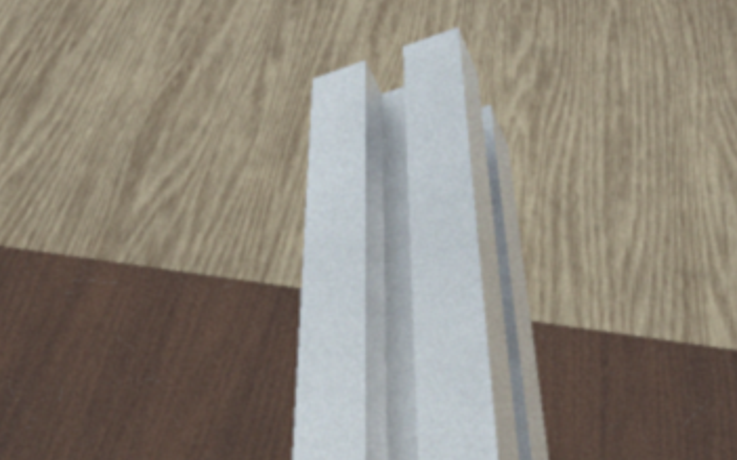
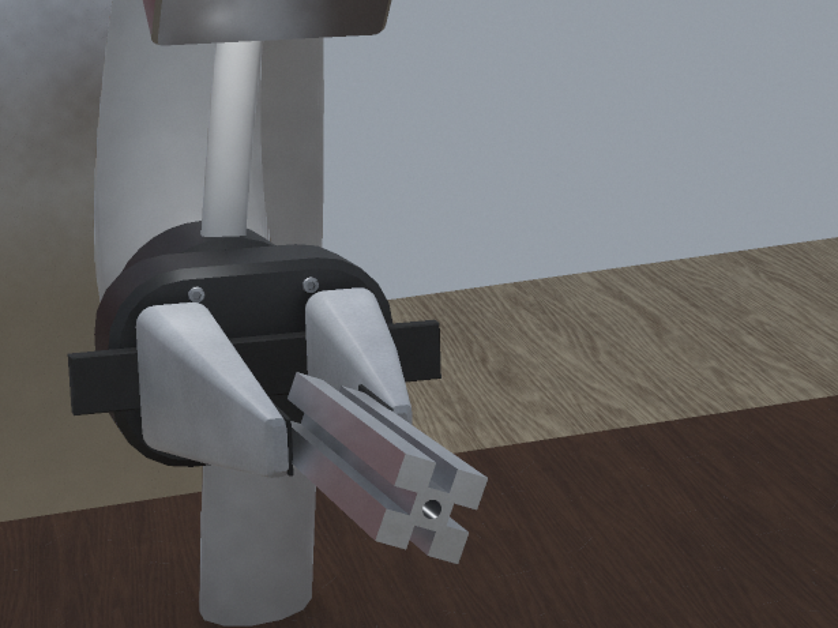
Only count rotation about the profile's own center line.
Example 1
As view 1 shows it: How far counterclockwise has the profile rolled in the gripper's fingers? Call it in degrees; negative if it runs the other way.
22.3
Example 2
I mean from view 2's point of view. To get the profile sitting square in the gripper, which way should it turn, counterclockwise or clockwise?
counterclockwise
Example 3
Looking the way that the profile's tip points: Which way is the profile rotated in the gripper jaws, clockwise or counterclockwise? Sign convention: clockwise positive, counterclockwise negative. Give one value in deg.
-22.3
